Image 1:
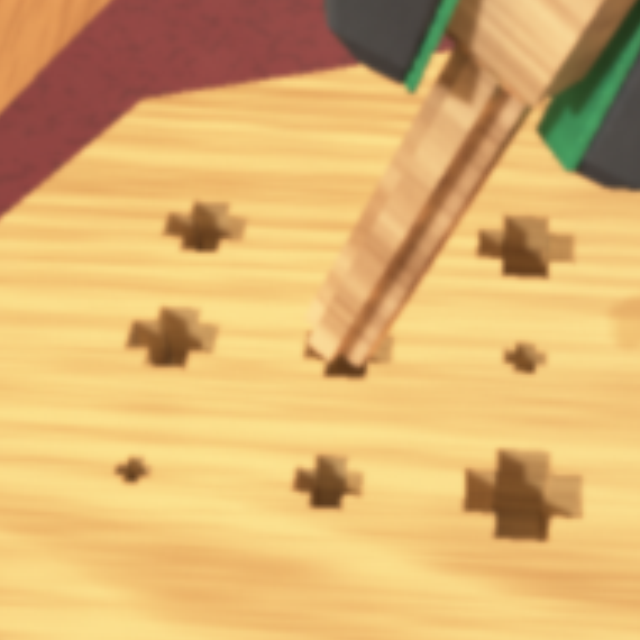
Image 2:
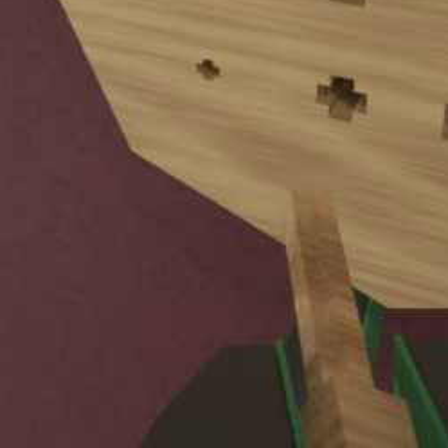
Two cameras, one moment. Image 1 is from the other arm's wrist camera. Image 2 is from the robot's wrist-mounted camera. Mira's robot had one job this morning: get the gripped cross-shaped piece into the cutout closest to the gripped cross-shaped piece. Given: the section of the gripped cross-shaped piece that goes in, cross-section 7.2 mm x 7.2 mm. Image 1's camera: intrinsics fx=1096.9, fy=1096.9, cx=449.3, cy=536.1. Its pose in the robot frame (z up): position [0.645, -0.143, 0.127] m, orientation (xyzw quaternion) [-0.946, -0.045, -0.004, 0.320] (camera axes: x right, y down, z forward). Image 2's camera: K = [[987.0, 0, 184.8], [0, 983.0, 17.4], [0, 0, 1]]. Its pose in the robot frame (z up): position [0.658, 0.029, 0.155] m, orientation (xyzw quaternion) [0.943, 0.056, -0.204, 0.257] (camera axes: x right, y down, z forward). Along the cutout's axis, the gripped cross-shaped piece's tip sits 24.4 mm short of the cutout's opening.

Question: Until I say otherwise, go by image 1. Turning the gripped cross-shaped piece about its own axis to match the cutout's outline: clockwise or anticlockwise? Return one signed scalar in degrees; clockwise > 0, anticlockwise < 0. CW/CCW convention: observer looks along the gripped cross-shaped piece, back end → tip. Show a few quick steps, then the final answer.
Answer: Across its tip, its midline runs from (312, 312) to (365, 361)
Matched to the cutout, that would run from (305, 323) to (372, 350)
So it's rolled about 30° clockwise
Answer: -30

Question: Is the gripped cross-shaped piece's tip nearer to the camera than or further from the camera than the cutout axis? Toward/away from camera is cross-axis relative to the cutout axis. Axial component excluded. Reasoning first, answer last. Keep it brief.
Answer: Image 1: tip at (338, 336), cutout at (328, 481)
Image 2: tip at (307, 205), cutout at (341, 98)
Let g be the gap along the axis, d the offset away from image 1's camera, and s the offset to the right in image 1
s ≈ 2.2 mm
In image 1 it looks 14.1 mm out along the axis: 0.65 g + 0.76 d - 0.01 s = 14.1
In image 2 it looks 15.3 mm out along the axis: 0.6 g - 0.69 d - 0.4 s = 15.3
Solving: g = 24.4 mm, d = -2.3 mm
Answer: Nearer

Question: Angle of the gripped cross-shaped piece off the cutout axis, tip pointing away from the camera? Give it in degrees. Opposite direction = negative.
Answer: 5

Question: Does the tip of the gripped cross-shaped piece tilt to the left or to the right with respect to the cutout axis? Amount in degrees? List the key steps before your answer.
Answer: Tip at (338, 336)
30 mm back along its center line: (486, 90)
If it were straight, that would be at (321, 44)
The difference has a component of 162.5 px to the right
At about 12.8 px/mm, that's 162.5 / 12.8 = 12.7 mm
Its back end leans asin(12.7 / 30) = 25° that way, so its tip points to the left
Answer: Left, 25°

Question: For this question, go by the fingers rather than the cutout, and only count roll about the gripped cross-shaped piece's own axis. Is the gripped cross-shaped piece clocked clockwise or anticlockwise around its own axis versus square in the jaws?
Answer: Clockwise

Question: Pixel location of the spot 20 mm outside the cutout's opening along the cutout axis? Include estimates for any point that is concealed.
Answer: (318, 356)

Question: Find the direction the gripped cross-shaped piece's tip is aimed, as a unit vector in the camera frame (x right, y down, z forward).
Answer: [-0.46, 0.52, 0.72]

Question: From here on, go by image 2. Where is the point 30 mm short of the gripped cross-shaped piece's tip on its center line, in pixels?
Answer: (340, 383)

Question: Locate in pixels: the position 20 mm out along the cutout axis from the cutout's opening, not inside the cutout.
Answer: (300, 172)

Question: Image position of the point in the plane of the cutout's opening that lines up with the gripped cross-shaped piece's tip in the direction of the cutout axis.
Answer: (356, 111)

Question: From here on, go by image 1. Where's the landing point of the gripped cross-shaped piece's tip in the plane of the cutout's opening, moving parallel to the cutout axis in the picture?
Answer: (348, 494)

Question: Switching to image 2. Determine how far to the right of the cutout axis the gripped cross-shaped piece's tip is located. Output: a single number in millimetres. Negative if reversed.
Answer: 3.0

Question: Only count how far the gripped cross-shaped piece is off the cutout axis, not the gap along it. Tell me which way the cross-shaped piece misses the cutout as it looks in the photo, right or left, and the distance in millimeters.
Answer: Right, 3.0 millimeters
